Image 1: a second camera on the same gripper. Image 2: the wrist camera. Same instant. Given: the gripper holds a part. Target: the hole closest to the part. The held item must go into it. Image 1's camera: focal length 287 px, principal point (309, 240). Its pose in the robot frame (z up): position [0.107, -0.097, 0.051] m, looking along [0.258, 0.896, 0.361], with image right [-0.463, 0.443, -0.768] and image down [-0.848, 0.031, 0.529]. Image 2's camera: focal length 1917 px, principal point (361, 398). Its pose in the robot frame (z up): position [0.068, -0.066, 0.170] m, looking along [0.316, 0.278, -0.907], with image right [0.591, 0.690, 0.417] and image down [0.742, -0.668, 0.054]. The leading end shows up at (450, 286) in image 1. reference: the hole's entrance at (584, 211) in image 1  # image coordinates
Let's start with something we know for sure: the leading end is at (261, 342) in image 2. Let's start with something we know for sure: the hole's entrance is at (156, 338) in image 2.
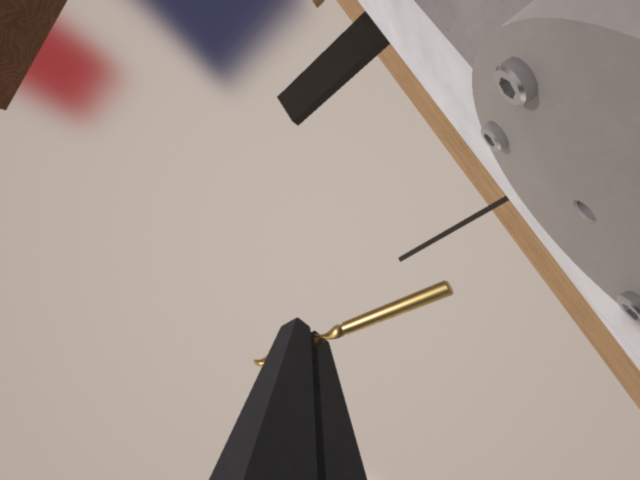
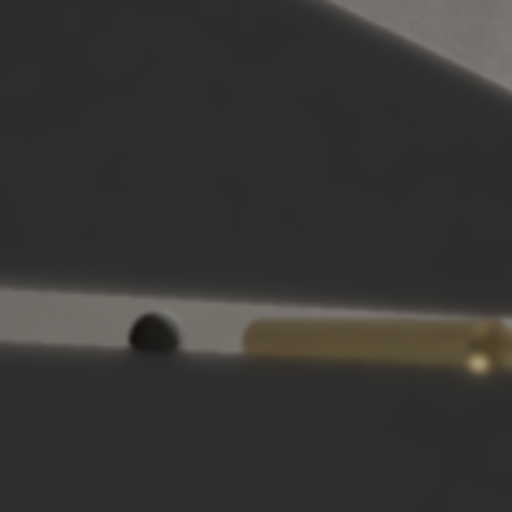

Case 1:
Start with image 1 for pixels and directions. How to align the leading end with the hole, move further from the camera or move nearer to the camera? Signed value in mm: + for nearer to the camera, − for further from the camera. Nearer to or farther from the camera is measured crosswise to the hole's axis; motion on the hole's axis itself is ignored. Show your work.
Image 1: leading end at (450, 286), hole at (584, 211)
Image 2: leading end at (261, 342), hole at (156, 338)
Let g be the gap along the axis, d the offset away from image 1's camera, and s the offset downward in image 1
s ≈ 1.2 mm
In image 1 it looks 23.3 mm out along the axis: 0.95 g + 0.31 d = 23.3
In image 2 it looks -0.3 mm across the axis (down is positive): -0.77 d - 0.64 s = -0.3
Solving: g = 24.7 mm, d = -0.6 mm
So: -0.6
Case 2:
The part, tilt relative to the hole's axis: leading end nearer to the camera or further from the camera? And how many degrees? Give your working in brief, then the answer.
If it were straight, the part would be seen about 94° from end-on
It's seen about 99° from end-on
Its rear end leans 99 - 94 = 5° further from the camera, so its leading end points nearer to the camera
So: 5 degrees nearer
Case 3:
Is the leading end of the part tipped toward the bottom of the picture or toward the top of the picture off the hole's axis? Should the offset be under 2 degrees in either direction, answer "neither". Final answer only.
Down
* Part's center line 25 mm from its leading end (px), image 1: (347, 327)
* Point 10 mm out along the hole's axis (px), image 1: (523, 243)
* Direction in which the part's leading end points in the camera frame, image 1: [0.75, -0.47, -0.47]
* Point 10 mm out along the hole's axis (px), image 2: (201, 342)
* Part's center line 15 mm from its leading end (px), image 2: (387, 346)
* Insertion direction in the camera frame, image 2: [-0.42, -0.05, 0.91]
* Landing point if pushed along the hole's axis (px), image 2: (140, 334)
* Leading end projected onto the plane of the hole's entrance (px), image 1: (590, 216)
